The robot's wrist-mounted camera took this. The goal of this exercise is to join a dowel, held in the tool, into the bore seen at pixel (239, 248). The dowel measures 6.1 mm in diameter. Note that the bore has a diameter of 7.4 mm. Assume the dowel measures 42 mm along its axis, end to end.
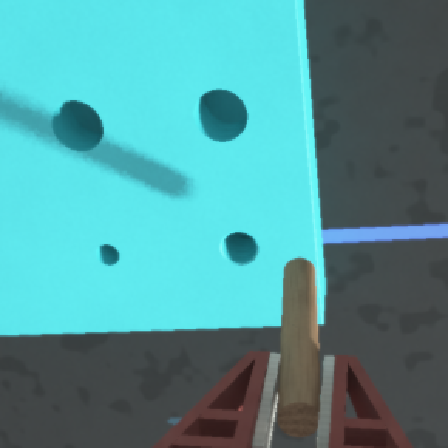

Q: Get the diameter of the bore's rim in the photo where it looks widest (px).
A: 35 px
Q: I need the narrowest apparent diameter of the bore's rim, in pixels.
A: 31 px
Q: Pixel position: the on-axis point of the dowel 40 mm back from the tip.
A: (299, 408)
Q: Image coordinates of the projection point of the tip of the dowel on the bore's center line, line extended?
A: (230, 281)
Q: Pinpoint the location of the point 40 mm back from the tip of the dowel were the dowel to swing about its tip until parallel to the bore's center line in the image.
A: (283, 413)
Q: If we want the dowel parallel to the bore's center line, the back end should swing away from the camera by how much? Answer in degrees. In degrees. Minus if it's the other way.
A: 2
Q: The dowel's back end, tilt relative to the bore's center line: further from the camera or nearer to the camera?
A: Nearer
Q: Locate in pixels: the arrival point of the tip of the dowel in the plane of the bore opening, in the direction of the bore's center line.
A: (303, 238)
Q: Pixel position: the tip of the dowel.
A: (299, 271)
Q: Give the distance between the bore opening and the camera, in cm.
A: 15.1 cm
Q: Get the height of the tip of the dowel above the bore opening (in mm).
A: 14 mm
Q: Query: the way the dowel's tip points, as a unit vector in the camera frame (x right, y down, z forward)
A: [0.04, -0.47, 0.88]
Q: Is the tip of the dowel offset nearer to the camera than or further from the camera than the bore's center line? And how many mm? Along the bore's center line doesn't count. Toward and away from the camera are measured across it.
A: Nearer, 5 mm
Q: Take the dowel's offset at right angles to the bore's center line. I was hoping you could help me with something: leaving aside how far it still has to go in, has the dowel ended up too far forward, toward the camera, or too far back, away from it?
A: forward
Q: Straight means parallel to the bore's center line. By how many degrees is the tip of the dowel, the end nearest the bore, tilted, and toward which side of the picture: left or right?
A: 3° to the left
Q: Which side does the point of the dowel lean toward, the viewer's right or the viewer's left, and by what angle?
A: The viewer's left, 3°
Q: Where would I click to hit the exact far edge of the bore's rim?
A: (236, 263)
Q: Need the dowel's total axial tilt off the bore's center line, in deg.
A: 3°
